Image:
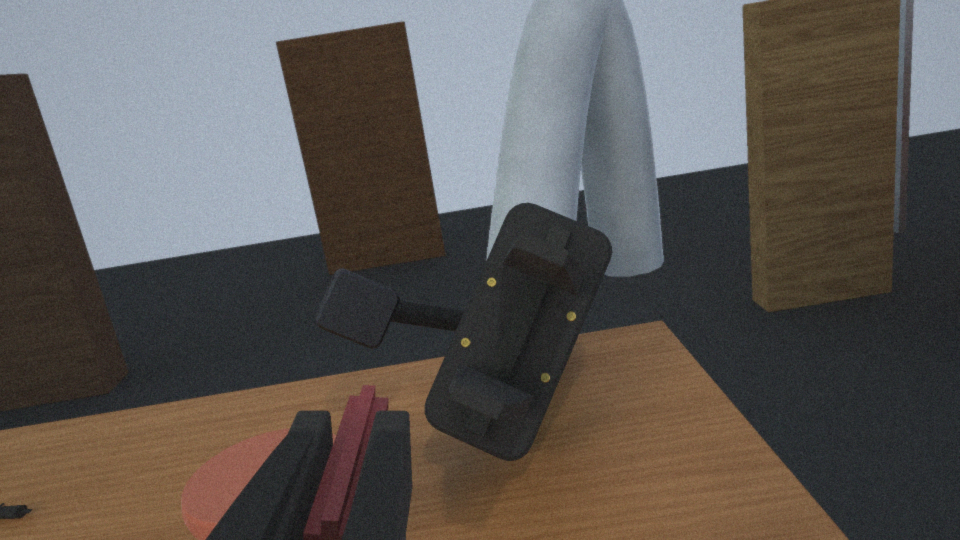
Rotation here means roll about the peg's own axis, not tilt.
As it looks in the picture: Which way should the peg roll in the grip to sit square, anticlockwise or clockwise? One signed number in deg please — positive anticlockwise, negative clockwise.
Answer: 4
